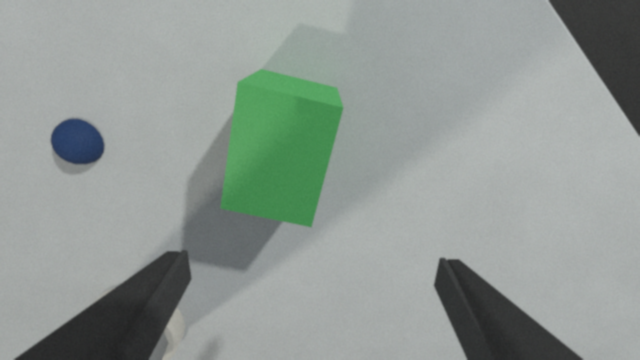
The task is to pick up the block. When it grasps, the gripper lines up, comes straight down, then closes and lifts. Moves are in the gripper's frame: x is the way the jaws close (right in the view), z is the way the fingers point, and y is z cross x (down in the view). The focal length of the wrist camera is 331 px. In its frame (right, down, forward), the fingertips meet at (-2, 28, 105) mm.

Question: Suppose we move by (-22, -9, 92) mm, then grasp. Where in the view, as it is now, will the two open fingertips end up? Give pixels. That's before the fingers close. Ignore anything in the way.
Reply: (208, 145) and (347, 149)

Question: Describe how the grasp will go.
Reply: It's held firmly, and lifts cleanly.
